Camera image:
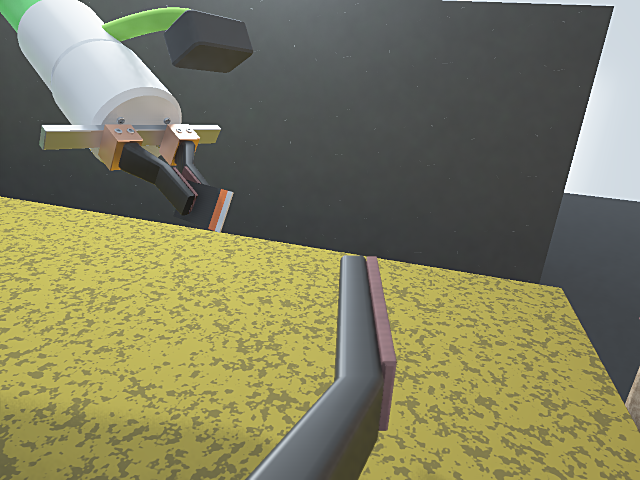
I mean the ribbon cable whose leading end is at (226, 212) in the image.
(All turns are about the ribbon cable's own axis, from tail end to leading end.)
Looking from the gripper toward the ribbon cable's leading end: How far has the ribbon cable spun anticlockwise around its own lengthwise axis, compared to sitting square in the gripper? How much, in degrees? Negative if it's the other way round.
23

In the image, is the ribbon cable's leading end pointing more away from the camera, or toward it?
Toward
